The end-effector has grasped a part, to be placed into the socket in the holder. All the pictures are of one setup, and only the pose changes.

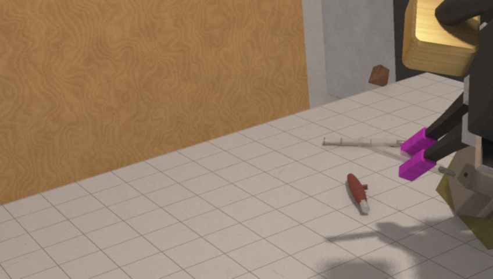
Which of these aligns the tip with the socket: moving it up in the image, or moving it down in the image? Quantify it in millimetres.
2.5 mm up

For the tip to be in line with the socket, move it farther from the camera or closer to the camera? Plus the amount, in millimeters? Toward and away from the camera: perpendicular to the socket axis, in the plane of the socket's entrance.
0.6 mm closer
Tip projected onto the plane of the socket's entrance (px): [463, 178]
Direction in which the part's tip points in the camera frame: [0.88, 0.29, 0.38]

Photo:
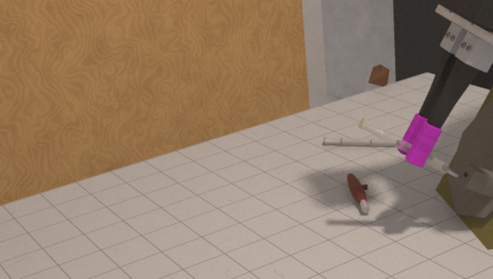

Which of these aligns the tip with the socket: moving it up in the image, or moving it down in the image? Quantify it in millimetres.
2.1 mm up

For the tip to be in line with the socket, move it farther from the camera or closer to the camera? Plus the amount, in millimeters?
0.6 mm closer
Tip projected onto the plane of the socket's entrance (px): [464, 177]
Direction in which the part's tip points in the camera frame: [0.88, 0.46, 0.14]

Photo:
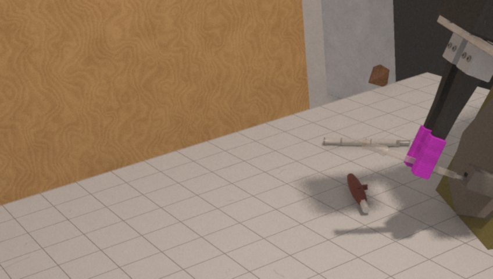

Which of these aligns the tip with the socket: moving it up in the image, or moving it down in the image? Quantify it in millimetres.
2.7 mm up

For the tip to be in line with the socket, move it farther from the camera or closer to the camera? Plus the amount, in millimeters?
0.7 mm farther
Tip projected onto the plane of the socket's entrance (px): [464, 178]
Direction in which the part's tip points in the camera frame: [0.92, 0.31, 0.23]

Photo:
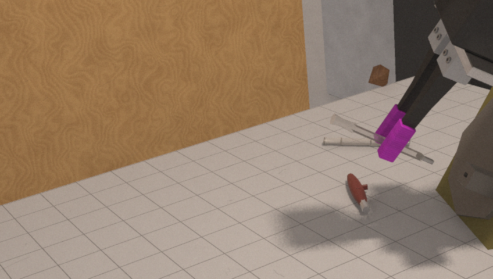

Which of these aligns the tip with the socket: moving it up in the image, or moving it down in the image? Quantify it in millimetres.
0.4 mm up

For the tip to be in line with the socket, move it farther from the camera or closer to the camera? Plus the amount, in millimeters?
1.6 mm farther
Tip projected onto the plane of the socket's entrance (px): [466, 175]
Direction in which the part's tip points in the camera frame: [0.90, 0.37, 0.24]

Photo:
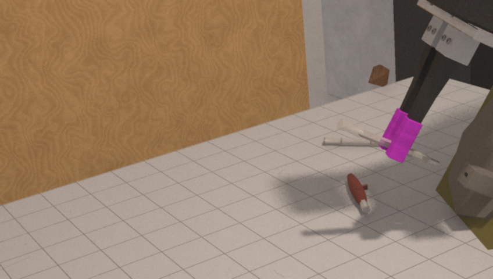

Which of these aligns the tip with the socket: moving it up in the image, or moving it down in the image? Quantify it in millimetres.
0.0 mm

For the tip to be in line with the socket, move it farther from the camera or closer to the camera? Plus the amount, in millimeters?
0.0 mm
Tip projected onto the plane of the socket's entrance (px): [465, 174]
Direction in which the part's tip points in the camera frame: [0.90, 0.34, 0.26]

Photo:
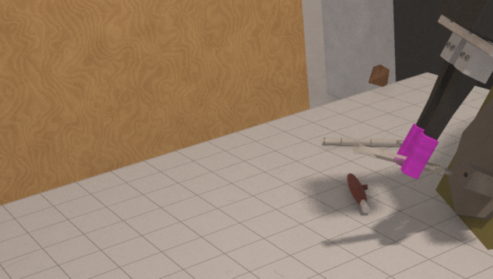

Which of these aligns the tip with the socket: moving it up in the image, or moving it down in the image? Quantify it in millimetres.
2.3 mm up

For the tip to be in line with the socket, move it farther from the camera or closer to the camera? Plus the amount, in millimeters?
0.5 mm farther
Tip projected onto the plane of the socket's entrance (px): [464, 178]
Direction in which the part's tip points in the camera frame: [0.89, 0.22, 0.39]

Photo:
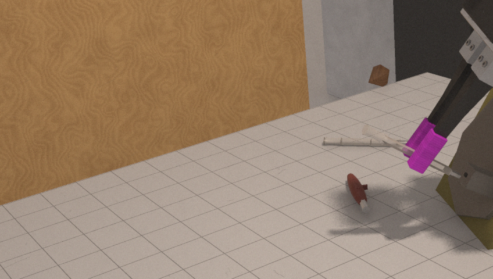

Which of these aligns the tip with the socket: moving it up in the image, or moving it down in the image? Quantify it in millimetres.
2.4 mm up

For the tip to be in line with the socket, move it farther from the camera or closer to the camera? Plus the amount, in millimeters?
2.8 mm farther
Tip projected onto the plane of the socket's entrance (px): [466, 179]
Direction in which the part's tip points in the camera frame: [0.87, 0.41, 0.27]

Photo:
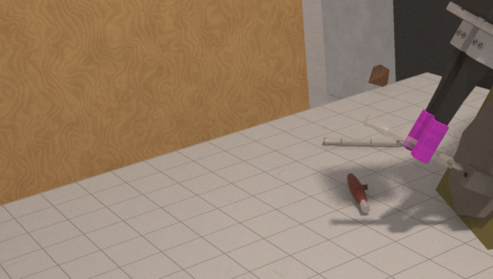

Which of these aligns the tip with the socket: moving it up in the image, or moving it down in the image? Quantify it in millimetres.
2.7 mm down

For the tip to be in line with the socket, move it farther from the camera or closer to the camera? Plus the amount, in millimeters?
0.9 mm closer
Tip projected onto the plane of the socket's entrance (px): [466, 170]
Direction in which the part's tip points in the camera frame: [0.89, 0.43, 0.16]
